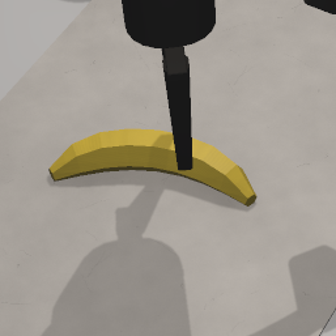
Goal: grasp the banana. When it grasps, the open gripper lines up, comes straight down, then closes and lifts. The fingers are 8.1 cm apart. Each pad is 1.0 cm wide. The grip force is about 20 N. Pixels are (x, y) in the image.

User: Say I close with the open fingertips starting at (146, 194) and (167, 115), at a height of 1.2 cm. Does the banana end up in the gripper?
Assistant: Yes
